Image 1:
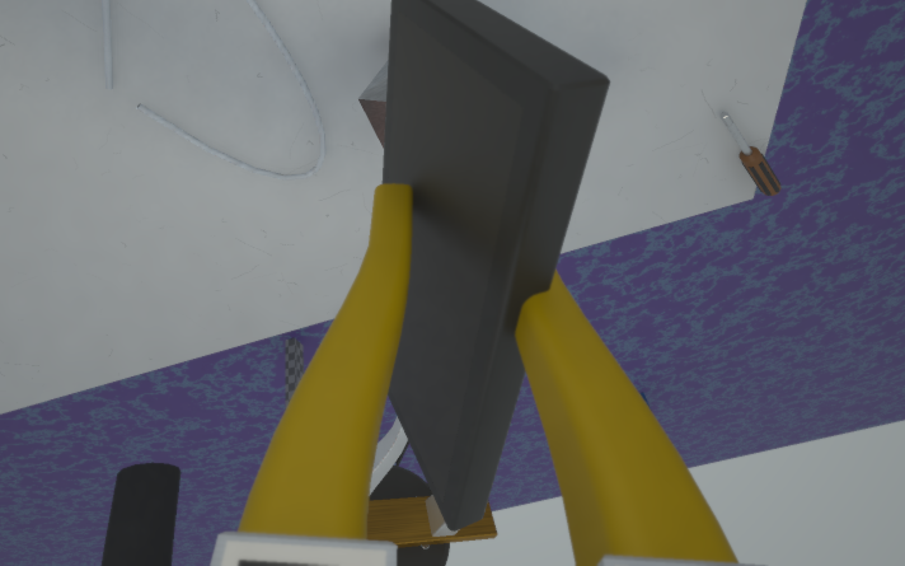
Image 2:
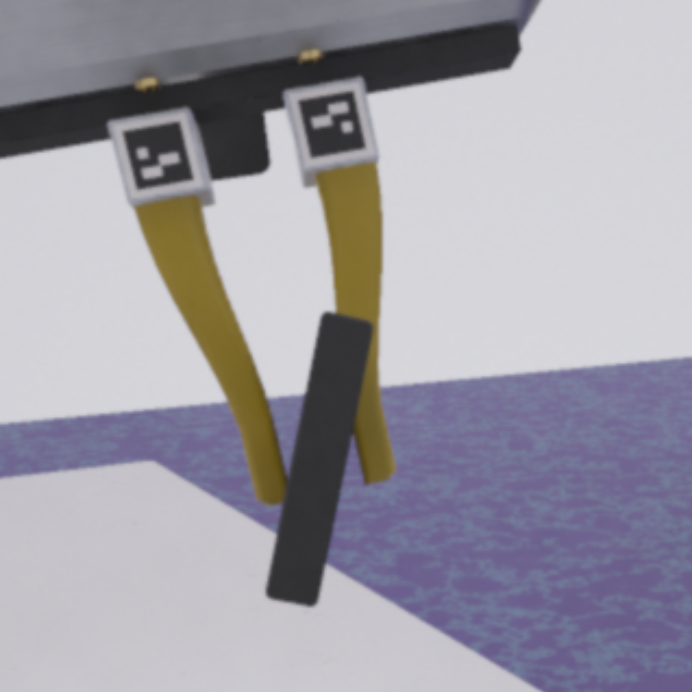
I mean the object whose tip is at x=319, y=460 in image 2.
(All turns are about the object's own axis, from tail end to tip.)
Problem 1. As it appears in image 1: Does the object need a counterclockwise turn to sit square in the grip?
no

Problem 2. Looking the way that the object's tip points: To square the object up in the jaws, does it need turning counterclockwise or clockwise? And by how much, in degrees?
24° clockwise

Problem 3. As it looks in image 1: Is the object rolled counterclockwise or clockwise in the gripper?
counterclockwise
